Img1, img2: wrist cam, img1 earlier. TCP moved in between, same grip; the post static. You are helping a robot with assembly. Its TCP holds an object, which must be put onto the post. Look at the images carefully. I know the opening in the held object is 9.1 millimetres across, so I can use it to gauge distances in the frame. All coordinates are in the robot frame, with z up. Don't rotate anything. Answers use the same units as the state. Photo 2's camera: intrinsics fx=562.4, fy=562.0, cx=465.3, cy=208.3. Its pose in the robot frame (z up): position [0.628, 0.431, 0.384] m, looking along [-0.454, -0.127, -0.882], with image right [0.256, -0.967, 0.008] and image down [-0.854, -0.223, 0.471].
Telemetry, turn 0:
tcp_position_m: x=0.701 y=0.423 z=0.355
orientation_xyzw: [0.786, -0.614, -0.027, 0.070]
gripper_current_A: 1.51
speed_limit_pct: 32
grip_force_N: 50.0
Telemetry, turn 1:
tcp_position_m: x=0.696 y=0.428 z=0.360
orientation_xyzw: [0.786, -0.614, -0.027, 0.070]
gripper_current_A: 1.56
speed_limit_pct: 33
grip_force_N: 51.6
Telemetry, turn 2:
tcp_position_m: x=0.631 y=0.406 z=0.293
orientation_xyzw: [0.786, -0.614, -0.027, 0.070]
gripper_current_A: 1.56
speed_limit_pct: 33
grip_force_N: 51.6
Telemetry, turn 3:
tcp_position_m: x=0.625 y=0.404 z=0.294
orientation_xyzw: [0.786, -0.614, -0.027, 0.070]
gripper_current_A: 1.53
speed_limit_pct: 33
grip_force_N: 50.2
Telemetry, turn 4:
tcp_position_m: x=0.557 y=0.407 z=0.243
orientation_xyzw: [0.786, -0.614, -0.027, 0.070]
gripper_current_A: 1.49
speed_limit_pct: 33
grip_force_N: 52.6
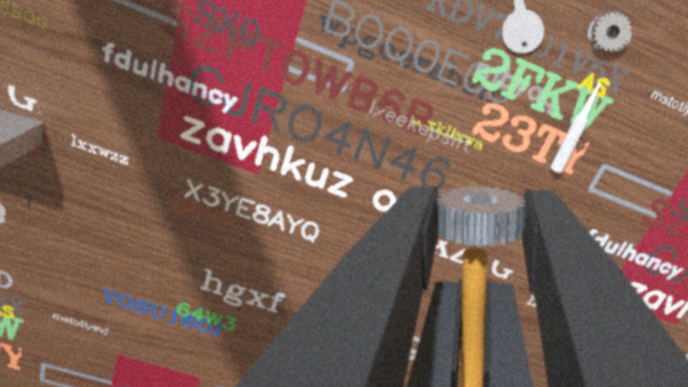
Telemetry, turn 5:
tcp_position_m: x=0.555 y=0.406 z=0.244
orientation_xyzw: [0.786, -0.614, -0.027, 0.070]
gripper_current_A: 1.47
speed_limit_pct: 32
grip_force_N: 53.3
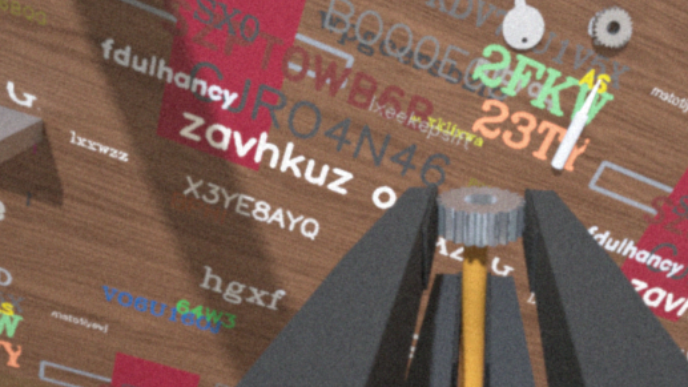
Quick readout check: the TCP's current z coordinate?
0.244
